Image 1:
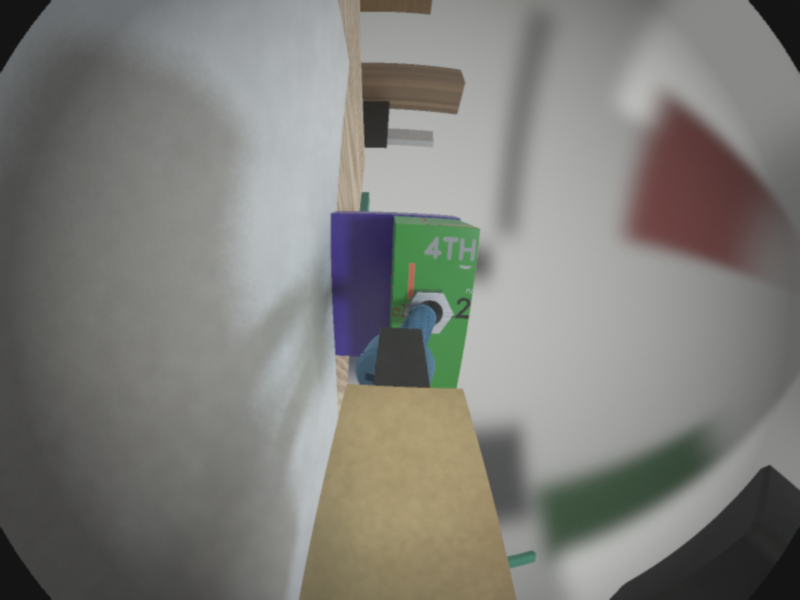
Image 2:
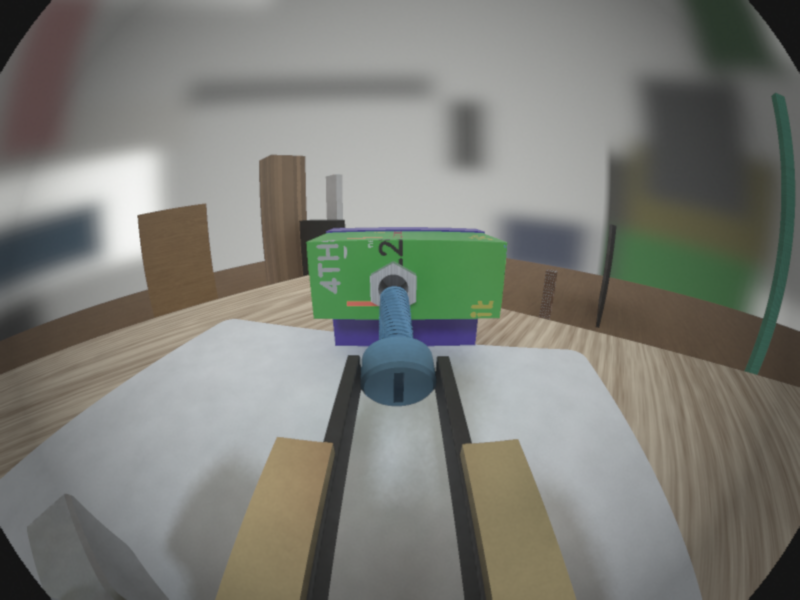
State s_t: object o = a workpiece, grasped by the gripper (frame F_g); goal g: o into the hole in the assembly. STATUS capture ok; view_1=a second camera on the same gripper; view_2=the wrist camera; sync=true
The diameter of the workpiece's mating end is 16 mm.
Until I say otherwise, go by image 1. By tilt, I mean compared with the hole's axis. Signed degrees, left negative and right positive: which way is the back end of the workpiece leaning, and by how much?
-18.3°

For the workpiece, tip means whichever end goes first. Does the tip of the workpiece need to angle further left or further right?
Further left

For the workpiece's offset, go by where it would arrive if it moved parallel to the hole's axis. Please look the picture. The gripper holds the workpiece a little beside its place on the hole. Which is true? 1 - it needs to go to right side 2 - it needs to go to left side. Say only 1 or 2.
1
